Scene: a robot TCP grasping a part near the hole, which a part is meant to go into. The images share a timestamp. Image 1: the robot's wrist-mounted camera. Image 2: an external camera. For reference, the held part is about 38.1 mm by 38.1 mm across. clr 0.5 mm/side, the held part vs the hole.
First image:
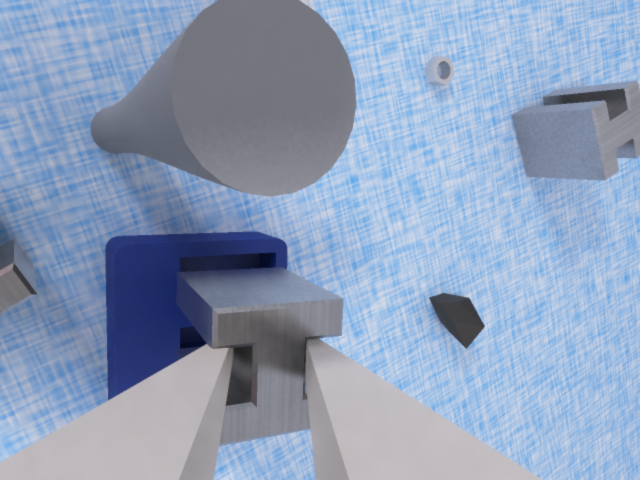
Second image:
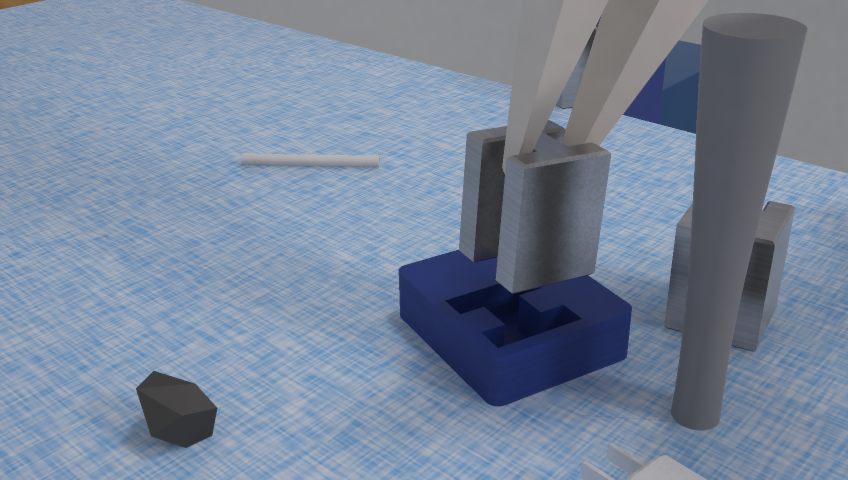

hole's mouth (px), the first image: [229, 303]
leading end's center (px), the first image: [229, 321]
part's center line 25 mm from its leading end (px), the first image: [251, 342]
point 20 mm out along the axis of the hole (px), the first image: [248, 317]
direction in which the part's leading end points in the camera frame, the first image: [-0.42, -0.13, 0.90]
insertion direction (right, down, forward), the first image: [-0.48, -0.13, 0.87]
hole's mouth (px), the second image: [512, 309]
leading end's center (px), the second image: [525, 263]
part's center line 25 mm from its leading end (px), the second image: [531, 205]
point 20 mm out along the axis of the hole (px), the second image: [513, 265]
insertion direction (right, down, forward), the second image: [0.02, 0.88, 0.47]
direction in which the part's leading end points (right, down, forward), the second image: [-0.04, 0.90, 0.44]
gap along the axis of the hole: 18.3 mm
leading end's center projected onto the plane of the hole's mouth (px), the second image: [523, 303]
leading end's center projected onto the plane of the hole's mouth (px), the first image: [213, 308]
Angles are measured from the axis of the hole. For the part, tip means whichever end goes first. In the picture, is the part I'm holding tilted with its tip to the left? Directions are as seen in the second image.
Yes
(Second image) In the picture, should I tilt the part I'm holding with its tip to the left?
No
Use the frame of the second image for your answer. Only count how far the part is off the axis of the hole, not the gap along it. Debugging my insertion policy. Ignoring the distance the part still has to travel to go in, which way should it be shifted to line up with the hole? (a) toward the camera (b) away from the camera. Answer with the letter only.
a
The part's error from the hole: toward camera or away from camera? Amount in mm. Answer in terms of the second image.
Away from camera, 4.7 mm.
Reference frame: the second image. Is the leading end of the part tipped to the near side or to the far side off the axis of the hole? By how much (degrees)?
2 degrees to the near side
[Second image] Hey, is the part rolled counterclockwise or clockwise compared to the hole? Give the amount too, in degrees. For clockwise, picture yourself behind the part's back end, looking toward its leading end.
0 degrees
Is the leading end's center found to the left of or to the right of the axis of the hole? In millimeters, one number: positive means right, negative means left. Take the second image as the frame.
4.4
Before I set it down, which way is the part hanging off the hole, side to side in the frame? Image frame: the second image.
Right
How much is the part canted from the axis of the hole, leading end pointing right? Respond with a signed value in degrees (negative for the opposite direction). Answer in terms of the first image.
4
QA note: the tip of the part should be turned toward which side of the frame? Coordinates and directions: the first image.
Left
